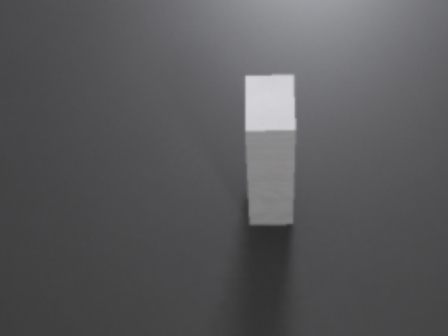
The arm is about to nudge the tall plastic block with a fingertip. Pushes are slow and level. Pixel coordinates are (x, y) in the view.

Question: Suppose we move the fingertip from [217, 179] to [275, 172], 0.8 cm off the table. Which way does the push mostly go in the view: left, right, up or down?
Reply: right

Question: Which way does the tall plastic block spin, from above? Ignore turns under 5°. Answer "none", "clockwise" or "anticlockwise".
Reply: clockwise
